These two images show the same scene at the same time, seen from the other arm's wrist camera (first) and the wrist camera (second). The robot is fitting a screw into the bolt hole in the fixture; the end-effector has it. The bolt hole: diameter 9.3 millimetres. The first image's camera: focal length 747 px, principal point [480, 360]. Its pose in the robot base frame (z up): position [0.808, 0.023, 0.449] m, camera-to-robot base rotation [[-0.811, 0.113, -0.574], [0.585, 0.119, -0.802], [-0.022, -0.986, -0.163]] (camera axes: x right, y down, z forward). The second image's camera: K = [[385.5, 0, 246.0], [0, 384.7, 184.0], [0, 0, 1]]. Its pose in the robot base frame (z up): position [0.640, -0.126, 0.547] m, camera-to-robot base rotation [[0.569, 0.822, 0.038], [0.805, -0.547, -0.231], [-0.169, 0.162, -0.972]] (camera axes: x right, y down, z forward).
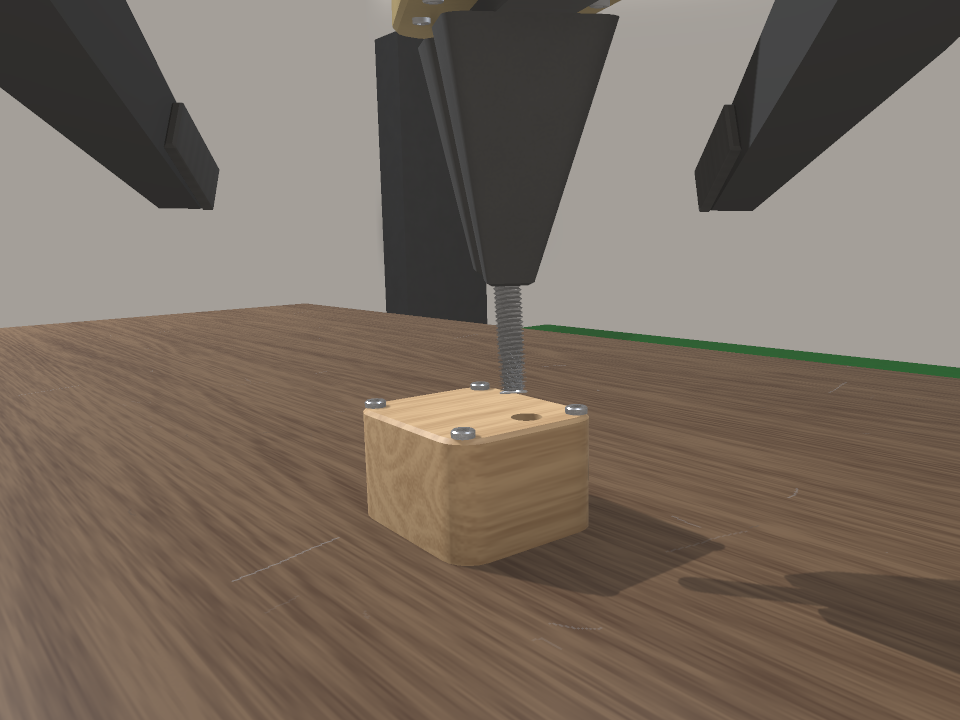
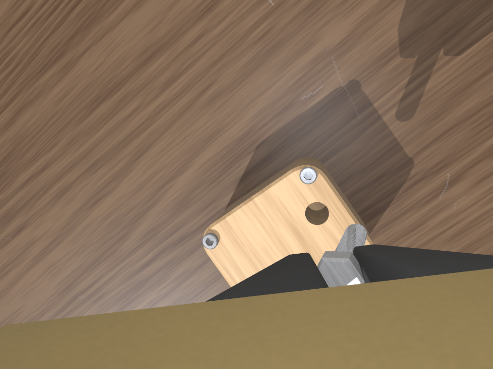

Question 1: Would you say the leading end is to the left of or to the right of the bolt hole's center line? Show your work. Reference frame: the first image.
Leading end at [513, 393], bolt hole at [526, 416]
Gap along the axis ≈ 10.3 mm
Pushed straight in, it lands at [514, 429]
Its miss has a component of 12.7 px to the left
Scale that way ≈ 3.48 px/mm
Offset = 12.7 / 3.48 = 3.6 mm
=> left

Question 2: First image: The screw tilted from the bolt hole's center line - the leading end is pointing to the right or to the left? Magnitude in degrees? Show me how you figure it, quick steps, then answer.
Leading end at [513, 393]
20 mm back along its center line: [509, 321]
If it were straight, that would be at [512, 321]
The difference has a component of 3.4 px to the left
At about 3.65 px/mm, that's 3.4 / 3.65 = 0.9 mm
Its rear end leans asin(0.9 / 20) = 3° that way, so its leading end points to the right
=> 3 degrees right

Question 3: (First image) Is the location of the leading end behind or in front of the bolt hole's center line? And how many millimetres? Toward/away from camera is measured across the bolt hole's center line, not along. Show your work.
The first image: leading end at [513, 393], bolt hole at [526, 416]
The second image: leading end at [356, 233], bolt hole at [317, 213]
Let g be the gap along the axis, d the offset away from the first image's camera, and s the offset to the right in the first image
s ≈ -3.6 mm
In the first image it looks 6.5 mm out along the axis: 0.97 g + 0.24 d = 6.5
In the second image it looks 13.8 mm across the axis (right is positive): -0.99 d + 0.12 s = 13.8
Solving: g = 10.3 mm, d = -14.4 mm
=> 14.4 mm in front

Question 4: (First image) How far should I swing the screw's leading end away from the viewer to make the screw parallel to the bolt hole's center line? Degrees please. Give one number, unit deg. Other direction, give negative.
13

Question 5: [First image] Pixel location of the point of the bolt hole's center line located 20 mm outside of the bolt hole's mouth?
[525, 350]

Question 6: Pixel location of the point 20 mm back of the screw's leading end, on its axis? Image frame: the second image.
[348, 252]

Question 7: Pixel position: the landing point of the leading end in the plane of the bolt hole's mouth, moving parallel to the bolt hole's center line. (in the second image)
[353, 226]
